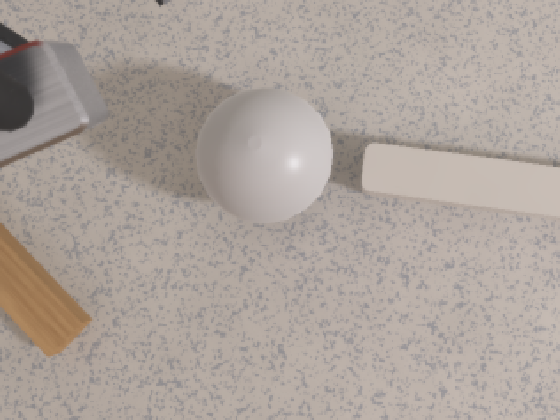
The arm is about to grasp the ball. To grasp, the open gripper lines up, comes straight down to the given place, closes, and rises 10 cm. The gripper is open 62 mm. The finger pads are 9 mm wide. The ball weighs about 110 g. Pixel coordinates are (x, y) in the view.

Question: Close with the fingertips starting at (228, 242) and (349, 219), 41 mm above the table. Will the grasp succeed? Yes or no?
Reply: No
